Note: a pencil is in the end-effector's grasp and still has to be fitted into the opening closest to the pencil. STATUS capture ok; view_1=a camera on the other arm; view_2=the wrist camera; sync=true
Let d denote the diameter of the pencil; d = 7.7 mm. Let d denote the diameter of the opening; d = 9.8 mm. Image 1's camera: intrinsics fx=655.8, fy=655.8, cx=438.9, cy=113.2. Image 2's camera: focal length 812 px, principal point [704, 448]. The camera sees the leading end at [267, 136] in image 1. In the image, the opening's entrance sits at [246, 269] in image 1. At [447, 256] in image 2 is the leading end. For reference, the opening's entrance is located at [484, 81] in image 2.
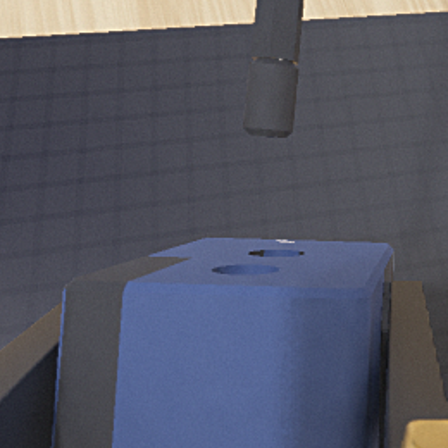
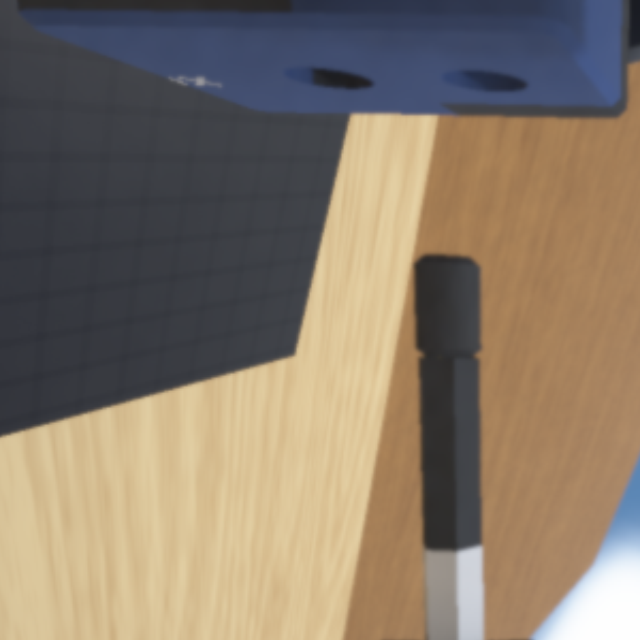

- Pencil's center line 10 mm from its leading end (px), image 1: [273, 73]
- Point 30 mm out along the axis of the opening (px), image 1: [257, 68]
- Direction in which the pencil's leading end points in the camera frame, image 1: [-0.08, 0.99, -0.07]
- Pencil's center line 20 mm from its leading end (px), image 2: [450, 422]
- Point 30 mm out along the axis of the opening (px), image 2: [489, 342]
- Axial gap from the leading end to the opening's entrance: 19.9 mm
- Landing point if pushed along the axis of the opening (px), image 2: [442, 78]
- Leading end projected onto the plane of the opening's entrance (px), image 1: [260, 265]
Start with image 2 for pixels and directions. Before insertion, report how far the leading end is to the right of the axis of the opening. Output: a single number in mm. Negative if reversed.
-4.7
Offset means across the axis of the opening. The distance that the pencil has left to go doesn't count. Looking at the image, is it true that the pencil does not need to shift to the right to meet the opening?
No
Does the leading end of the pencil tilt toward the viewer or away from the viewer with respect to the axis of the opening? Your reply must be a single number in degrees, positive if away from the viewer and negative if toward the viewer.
3
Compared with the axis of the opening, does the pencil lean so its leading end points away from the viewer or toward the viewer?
Away
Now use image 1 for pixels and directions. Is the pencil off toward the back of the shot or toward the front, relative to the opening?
Toward the back
